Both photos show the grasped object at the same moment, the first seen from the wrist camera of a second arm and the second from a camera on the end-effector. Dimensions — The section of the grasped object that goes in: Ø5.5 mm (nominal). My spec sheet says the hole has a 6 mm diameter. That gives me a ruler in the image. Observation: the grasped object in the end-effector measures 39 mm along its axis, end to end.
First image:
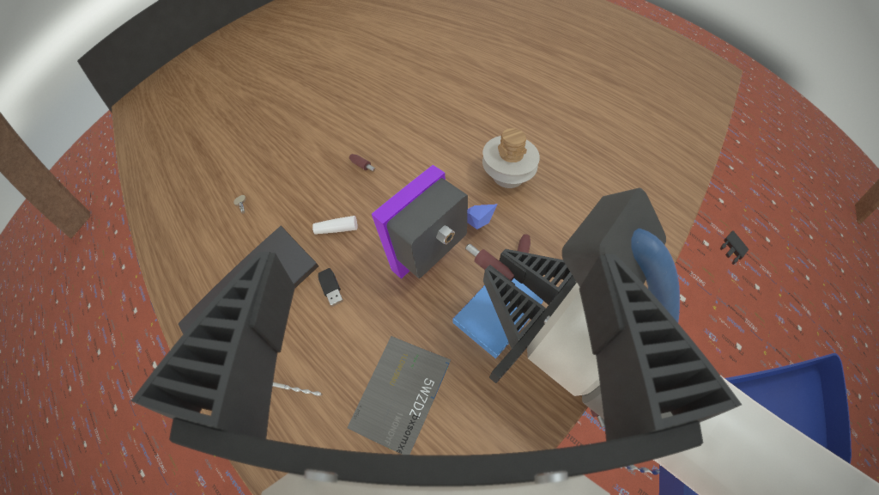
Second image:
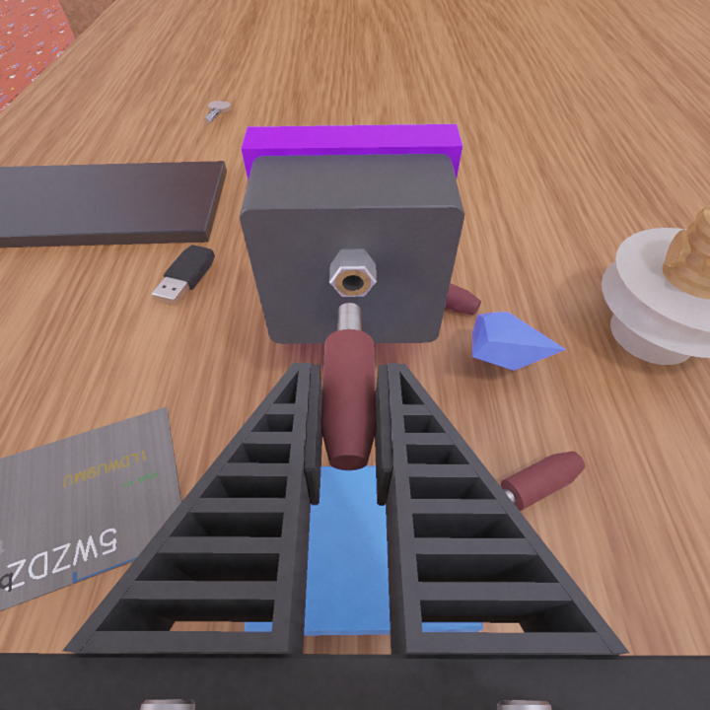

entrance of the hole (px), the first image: [449, 237]
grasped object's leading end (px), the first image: [467, 246]
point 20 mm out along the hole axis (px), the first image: [470, 253]
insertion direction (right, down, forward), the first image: [-0.72, -0.57, 0.39]
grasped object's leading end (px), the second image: [349, 308]
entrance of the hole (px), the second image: [352, 283]
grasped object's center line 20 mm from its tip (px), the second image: [349, 378]
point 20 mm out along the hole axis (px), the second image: [352, 339]
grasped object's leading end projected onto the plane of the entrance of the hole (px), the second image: [349, 258]
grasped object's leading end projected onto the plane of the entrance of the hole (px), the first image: [448, 232]

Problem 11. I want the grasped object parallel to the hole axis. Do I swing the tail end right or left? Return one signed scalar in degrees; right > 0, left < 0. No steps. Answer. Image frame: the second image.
0

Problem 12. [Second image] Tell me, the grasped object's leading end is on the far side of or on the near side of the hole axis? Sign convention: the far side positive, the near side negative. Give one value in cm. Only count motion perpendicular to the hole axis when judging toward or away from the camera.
-0.86

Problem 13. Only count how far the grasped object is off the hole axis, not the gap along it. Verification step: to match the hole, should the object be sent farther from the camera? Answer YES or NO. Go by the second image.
YES

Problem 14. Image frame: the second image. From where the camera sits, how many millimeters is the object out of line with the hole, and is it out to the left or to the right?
0.8 mm, to the left
